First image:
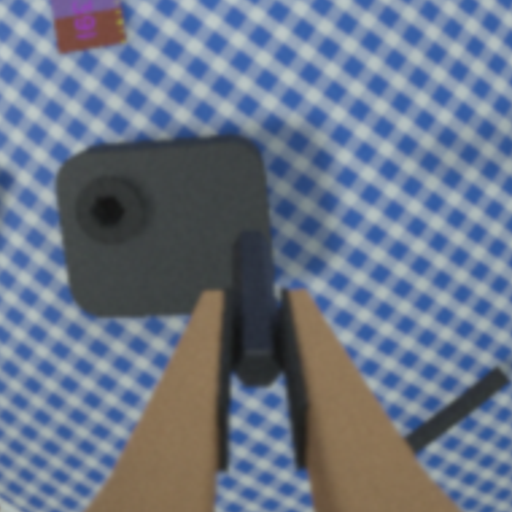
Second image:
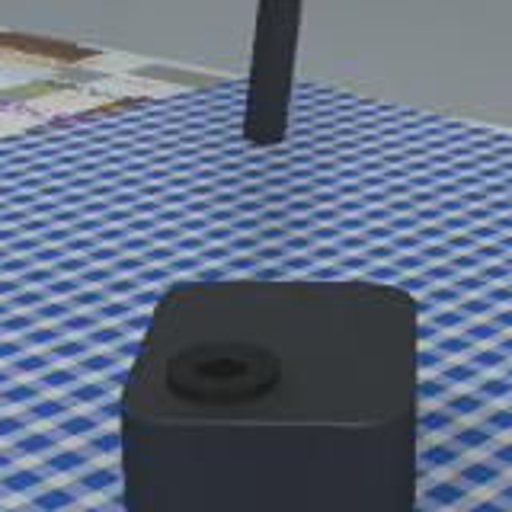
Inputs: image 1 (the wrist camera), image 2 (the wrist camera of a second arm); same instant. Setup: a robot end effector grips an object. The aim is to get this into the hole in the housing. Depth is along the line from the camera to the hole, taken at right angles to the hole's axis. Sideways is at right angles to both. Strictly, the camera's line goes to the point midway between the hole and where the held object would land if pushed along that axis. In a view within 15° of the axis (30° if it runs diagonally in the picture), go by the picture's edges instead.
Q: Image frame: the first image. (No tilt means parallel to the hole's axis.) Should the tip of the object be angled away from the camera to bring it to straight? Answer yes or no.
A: yes
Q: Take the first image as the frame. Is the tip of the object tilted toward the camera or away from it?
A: toward
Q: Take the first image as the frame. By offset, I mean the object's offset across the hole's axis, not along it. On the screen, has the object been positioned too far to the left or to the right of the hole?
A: It has been positioned too far to the right.
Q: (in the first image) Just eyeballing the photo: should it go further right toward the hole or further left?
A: It should go further left.
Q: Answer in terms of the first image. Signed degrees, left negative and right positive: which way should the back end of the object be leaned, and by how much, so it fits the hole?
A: -3°
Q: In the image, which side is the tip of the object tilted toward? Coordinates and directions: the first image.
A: Left
